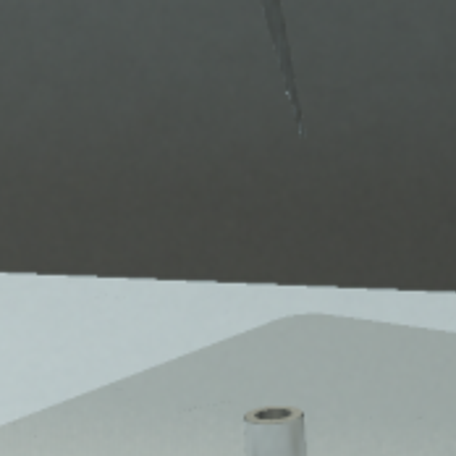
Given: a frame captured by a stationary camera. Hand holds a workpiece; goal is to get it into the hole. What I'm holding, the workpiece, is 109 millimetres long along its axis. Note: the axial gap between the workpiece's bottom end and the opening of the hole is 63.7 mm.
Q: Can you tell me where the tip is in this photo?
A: [303, 136]
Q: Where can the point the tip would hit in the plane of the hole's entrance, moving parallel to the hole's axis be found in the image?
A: [321, 415]
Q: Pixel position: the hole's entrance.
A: [273, 414]
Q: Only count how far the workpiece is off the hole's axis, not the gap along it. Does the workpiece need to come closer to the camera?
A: No.
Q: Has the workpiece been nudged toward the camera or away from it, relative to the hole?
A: Toward it
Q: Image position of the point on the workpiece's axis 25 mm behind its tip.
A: [276, 25]
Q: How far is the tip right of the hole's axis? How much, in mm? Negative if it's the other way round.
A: 10.8
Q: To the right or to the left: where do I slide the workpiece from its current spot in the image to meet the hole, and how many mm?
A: To the left, 10.8 mm
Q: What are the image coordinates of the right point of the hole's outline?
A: [292, 412]
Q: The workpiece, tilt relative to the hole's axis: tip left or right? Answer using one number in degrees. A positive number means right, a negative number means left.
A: 10
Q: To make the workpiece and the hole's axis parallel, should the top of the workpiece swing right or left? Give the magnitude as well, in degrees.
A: right, 10°
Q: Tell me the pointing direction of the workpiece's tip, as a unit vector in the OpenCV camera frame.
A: [0.22, 0.92, 0.31]
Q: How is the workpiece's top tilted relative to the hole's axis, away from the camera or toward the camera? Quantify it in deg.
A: toward, 1°
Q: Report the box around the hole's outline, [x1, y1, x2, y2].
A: [254, 408, 292, 419]
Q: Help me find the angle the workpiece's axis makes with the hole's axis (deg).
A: 10°
